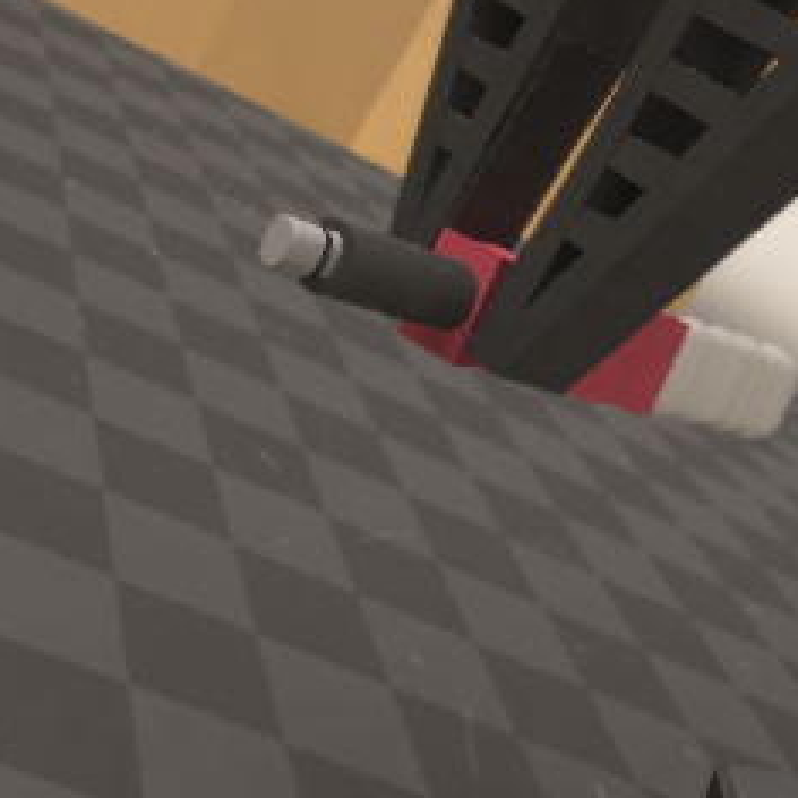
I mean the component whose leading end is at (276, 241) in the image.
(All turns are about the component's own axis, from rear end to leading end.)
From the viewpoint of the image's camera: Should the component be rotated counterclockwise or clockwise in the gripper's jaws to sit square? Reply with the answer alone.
Clockwise
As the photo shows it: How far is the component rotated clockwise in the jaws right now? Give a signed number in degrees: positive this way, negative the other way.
-9
